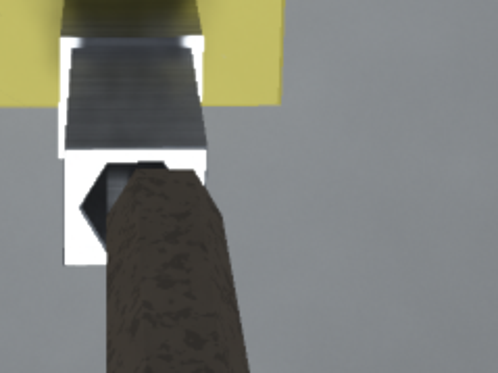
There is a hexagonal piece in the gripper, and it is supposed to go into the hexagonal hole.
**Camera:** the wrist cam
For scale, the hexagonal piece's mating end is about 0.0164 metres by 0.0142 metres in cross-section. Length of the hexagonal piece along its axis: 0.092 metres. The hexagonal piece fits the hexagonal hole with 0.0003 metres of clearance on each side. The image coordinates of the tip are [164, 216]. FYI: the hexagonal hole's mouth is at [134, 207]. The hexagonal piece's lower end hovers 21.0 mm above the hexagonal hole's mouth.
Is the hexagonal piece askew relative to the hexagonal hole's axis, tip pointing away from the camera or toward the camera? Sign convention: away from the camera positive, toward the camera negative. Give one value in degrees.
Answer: 1
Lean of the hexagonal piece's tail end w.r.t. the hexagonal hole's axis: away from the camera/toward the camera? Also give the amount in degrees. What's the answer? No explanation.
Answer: Toward, 1°
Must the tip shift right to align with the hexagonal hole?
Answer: No
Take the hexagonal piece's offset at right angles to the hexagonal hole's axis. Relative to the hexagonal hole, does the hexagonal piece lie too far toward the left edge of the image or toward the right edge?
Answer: It lies too far toward the right edge.
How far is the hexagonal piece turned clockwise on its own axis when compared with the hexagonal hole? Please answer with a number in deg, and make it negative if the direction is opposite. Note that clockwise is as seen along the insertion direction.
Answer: 0
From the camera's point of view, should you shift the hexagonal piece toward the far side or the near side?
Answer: The far side
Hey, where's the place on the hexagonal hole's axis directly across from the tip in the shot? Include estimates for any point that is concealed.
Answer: [137, 285]
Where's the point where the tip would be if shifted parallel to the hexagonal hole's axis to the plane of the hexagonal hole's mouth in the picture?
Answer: [158, 144]
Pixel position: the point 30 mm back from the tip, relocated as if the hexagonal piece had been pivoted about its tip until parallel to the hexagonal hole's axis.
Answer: [174, 351]
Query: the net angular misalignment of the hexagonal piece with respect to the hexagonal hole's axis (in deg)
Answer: 1°
